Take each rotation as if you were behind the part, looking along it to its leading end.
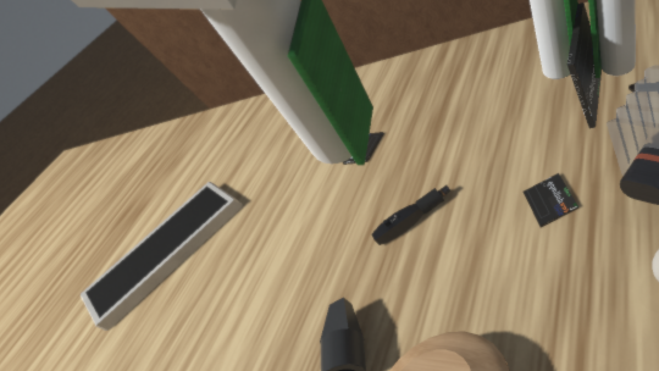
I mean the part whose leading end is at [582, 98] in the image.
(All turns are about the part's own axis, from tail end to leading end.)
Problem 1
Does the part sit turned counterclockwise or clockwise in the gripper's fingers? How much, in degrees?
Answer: 10° clockwise

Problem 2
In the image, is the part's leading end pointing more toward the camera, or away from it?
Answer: Toward
